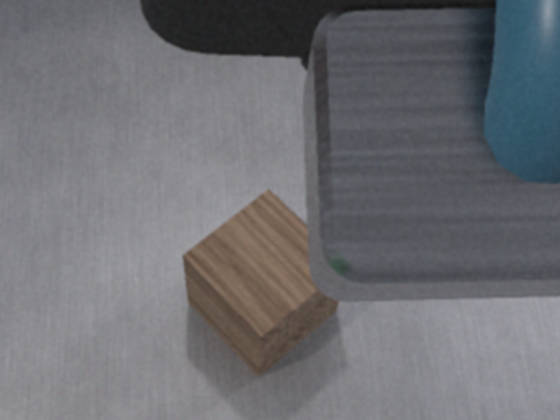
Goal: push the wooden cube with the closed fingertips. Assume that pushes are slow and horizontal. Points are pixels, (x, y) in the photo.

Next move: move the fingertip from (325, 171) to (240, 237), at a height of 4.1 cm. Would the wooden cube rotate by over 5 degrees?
Yes.

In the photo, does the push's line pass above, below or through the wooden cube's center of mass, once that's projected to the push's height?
Above it

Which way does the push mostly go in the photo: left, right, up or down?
left
